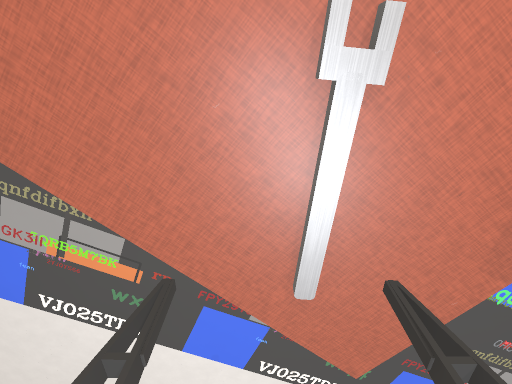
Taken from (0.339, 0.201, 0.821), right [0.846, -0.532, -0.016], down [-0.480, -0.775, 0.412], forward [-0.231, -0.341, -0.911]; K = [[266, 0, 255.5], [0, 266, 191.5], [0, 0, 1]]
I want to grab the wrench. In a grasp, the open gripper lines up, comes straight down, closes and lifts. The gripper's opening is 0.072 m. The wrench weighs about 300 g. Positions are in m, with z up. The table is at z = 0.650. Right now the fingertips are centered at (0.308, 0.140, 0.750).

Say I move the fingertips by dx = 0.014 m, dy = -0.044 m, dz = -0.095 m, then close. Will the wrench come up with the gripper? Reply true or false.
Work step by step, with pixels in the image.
Open fingertips: (268, 220) and (369, 220)
Their height above the table: 0.005 m
Way in: clear.
The fingers overlap it by 0.005 m from their tips.
Width at the pads: 0.016 m
Once gripped, the pads press on it about 5° from head-on.
Weight: about 300 g
Center of mass: (330, 168), 0.039 m horizontally from the middle of where it's gripped
The pads can hold that.
Answer: true

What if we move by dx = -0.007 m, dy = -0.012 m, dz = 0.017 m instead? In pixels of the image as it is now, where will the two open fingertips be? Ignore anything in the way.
(165, 356) and (397, 359)

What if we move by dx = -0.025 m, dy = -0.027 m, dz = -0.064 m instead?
(202, 253) and (317, 254)
